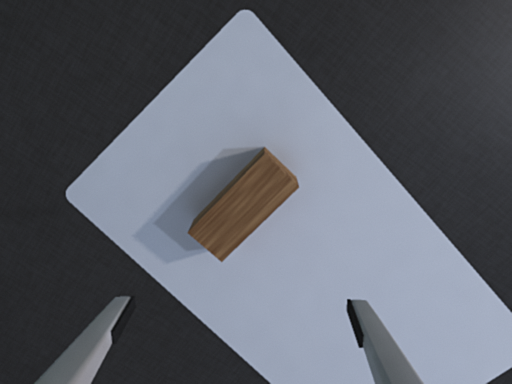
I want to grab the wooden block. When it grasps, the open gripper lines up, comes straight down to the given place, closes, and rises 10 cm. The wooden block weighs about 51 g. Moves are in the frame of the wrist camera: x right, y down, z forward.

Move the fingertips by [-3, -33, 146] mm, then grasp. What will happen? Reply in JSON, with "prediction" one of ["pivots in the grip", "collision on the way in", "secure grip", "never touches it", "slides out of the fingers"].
{"prediction": "secure grip"}
